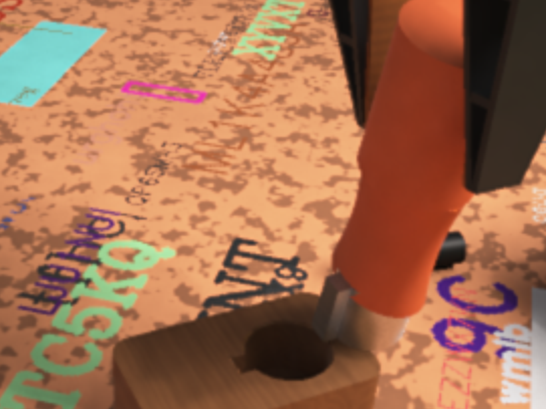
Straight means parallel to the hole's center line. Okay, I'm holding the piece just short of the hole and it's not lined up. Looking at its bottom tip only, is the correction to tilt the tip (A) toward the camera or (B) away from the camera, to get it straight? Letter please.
A

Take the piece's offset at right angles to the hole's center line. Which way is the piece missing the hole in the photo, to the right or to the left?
It's missing it to the right.

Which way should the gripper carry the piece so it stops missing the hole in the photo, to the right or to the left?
It should carry it to the left.

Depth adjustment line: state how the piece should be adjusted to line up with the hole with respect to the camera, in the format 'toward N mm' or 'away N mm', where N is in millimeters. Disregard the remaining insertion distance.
toward 13.0 mm

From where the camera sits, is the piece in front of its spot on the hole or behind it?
behind

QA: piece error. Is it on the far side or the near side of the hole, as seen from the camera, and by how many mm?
Far side, 13.0 mm

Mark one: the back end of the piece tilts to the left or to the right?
right

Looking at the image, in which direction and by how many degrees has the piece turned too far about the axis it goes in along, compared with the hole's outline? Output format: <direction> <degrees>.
counterclockwise 4.1

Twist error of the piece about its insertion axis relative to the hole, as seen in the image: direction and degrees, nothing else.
counterclockwise 4.1°
